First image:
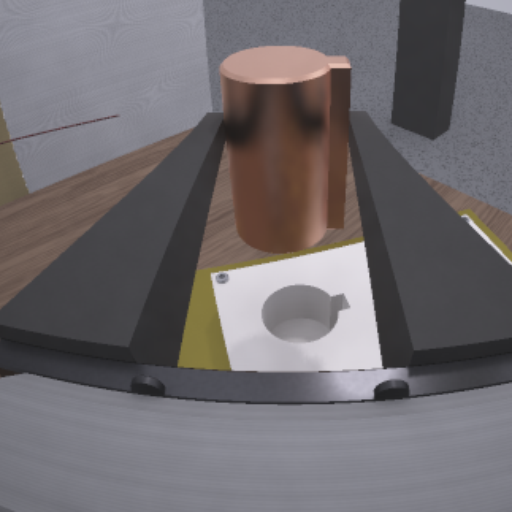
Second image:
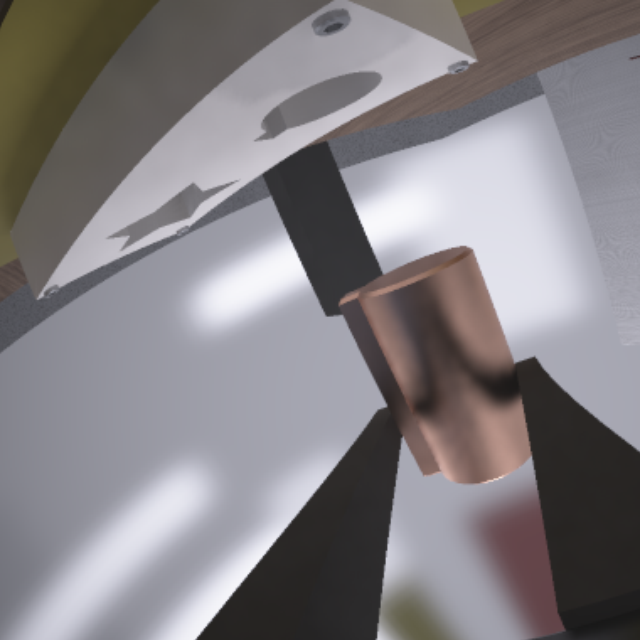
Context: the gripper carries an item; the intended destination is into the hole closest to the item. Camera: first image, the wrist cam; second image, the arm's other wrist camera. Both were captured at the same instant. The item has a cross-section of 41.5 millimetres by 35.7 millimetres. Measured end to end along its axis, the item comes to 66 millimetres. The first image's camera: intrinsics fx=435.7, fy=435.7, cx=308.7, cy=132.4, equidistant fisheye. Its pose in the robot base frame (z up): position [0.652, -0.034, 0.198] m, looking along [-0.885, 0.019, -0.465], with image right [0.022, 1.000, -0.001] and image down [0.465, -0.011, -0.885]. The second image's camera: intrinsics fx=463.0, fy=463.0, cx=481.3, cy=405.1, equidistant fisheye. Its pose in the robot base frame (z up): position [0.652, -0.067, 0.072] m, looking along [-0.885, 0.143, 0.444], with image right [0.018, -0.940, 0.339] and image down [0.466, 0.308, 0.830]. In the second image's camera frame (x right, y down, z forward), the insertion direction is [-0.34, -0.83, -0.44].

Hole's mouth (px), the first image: (299, 312)
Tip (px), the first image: (282, 224)
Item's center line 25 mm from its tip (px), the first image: (279, 170)
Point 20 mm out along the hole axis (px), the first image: (299, 284)
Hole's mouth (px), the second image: (321, 102)
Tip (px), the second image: (412, 268)
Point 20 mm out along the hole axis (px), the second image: (346, 162)
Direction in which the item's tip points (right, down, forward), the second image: [-0.34, -0.83, -0.44]
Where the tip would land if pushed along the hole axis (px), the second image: (340, 91)
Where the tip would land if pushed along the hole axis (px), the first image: (286, 314)
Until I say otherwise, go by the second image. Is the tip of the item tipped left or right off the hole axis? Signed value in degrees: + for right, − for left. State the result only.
0
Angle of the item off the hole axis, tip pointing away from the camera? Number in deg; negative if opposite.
0
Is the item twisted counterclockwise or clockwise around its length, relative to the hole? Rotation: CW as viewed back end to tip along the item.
Clockwise
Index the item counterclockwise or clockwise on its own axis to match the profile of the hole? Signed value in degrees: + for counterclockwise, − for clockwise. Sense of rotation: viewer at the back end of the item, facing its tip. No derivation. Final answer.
17
